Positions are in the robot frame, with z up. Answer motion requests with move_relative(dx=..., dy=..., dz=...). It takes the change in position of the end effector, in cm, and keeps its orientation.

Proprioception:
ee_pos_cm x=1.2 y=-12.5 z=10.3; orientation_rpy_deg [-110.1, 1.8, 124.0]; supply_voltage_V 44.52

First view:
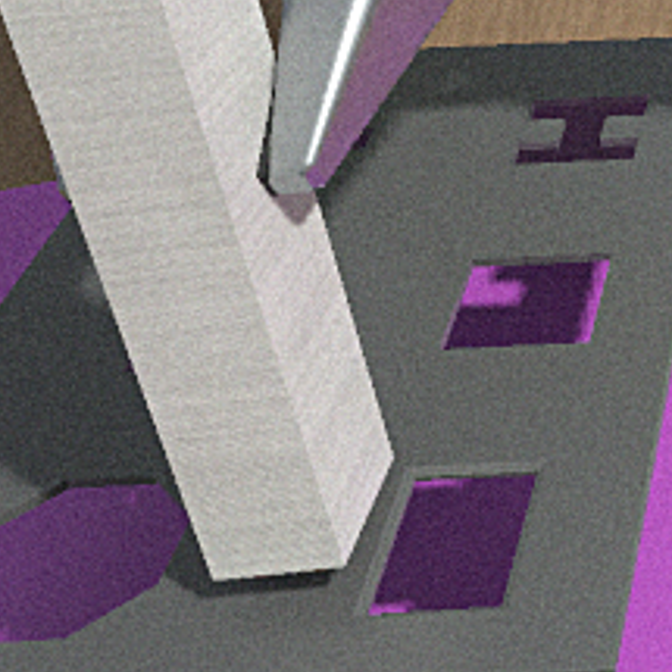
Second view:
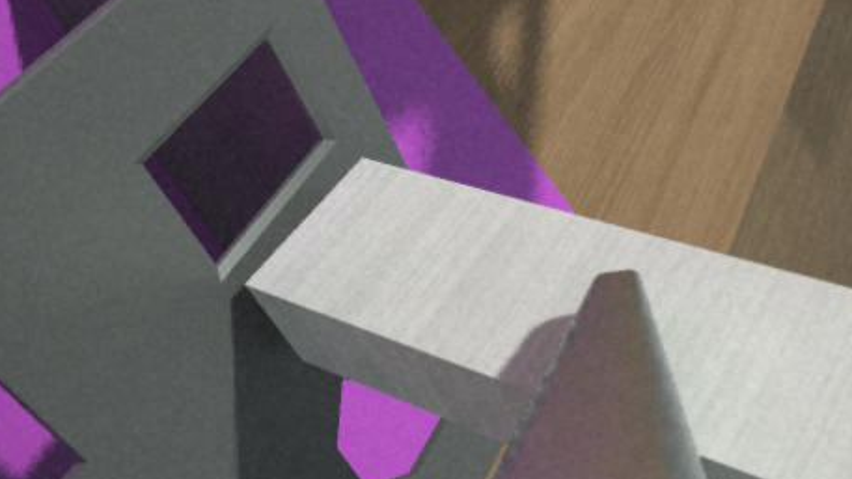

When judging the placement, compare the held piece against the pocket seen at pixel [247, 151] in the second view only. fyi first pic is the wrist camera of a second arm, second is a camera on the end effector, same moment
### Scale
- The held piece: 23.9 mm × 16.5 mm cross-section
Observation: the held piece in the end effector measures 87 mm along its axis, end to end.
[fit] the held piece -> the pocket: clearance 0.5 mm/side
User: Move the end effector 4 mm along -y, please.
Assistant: move_relative(dx=0.0, dy=-0.4, dz=0.0)
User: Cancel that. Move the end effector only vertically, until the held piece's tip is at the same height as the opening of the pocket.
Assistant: move_relative(dx=0.0, dy=0.0, dz=-0.3)
